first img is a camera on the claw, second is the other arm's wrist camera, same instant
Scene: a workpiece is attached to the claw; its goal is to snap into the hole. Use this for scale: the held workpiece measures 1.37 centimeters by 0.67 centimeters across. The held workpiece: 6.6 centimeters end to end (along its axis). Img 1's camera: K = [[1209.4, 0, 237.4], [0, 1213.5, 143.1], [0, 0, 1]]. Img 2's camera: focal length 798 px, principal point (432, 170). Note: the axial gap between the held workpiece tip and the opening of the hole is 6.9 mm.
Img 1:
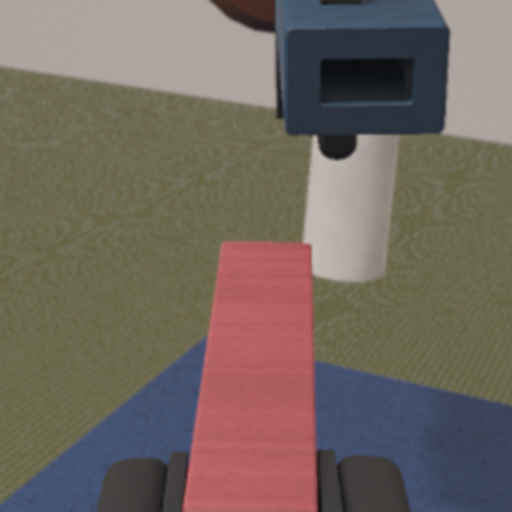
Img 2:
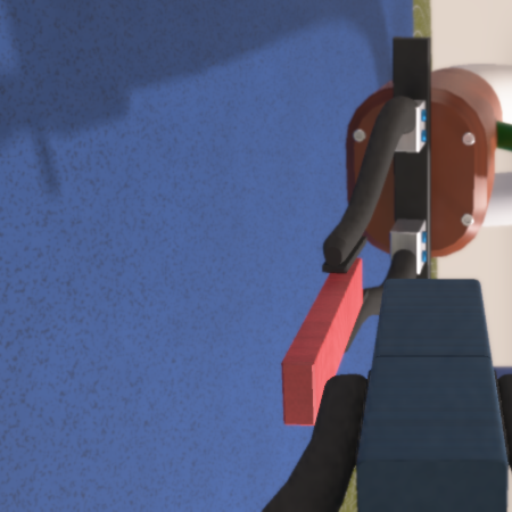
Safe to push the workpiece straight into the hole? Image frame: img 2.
No. Swing the workpiece's back end 3° left and 2° toward the camera, pivoting on its tip. Move the workpiece 23.3 mm right and 19.5 mm toward the camera. Then slide it straight in.
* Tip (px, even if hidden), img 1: (267, 261)
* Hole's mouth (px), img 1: (366, 82)
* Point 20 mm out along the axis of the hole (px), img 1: (380, 132)
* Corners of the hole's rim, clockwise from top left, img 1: (320, 60), (414, 59), (412, 103), (319, 104)
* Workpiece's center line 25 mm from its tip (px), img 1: (262, 341)
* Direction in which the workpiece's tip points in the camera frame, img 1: [0.05, -0.34, 0.94]
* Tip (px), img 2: (298, 394)
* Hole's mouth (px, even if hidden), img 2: (432, 340)
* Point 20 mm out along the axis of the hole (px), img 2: (432, 296)
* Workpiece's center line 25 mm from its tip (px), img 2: (322, 342)
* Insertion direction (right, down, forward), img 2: [0.00, 0.25, -0.97]
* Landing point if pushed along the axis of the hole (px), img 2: (292, 414)
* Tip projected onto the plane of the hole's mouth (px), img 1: (266, 240)
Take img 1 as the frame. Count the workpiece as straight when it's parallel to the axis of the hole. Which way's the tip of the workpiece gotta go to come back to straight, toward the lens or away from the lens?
Toward
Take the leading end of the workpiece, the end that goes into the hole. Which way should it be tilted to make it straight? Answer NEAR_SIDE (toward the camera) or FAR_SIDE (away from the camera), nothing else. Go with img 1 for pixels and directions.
NEAR_SIDE
